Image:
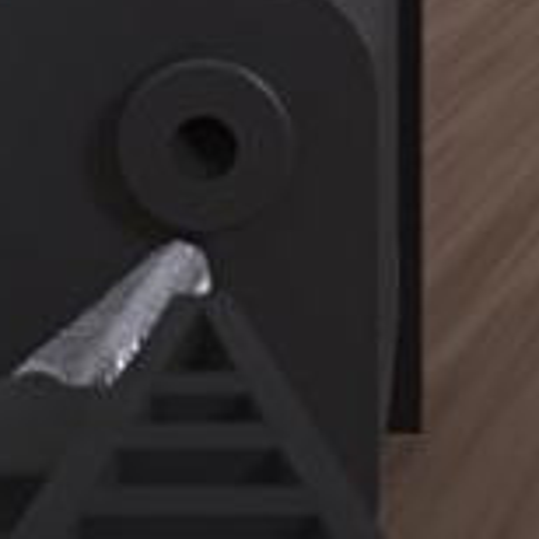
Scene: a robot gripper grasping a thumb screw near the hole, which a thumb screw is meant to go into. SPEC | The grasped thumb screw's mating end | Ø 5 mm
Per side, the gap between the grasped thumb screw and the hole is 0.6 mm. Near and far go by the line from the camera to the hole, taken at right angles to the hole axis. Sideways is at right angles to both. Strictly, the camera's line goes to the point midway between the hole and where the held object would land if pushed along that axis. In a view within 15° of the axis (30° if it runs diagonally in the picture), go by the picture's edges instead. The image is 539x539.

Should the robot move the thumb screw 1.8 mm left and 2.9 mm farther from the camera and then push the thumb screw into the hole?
No. Tilt the thumb screw's rear end 11 degrees right and 8 degrees farther from the camera, pivoting on its leading end. Then make that move, and guide it straight in.
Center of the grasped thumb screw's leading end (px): [179, 276]
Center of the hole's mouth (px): [204, 148]
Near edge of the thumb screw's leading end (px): [191, 245]
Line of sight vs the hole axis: 25 degrees
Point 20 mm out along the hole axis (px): [161, 254]
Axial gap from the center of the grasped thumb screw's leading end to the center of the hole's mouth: 27.6 mm
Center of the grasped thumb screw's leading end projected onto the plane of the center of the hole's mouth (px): [234, 126]
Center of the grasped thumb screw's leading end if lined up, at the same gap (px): [142, 302]
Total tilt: 14 degrees
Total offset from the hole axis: 3.4 mm
